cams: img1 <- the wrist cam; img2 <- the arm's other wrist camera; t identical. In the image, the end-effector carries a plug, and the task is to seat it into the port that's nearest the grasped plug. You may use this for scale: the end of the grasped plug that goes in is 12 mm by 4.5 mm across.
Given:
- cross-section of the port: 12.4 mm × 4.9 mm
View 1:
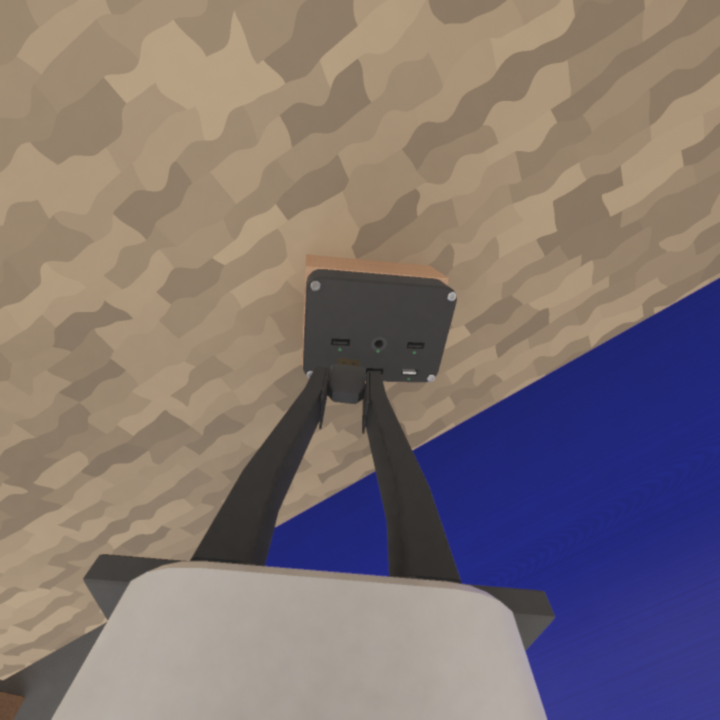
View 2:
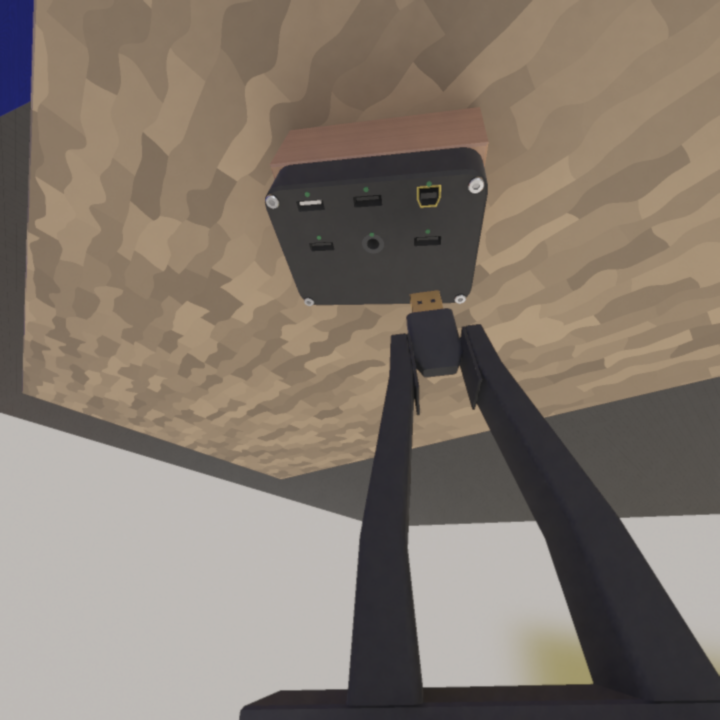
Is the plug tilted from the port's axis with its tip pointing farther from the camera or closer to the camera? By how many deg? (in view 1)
farther, 5.0°
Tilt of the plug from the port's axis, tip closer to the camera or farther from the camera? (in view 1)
farther
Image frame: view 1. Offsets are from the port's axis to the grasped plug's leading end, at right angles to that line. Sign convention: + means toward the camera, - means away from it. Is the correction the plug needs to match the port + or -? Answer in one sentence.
The correction is -.
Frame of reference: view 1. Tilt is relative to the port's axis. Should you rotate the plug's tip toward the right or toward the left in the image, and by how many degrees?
Toward the left, 8.1°
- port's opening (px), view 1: [340, 342]
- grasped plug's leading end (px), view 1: [348, 362]
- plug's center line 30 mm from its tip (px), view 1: [346, 389]
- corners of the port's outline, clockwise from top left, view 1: [331, 338], [350, 339], [349, 345], [330, 345]
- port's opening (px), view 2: [427, 241]
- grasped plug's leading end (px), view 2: [424, 295]
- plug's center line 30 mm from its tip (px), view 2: [436, 354]
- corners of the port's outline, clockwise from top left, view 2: [414, 237], [441, 235], [440, 245], [414, 246]
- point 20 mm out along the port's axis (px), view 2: [427, 268]
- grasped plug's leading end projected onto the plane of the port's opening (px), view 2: [424, 246]
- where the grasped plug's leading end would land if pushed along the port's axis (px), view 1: [343, 338]
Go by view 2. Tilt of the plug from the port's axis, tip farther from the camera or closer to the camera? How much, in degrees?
closer, 2.5°
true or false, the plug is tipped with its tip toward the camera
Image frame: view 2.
true
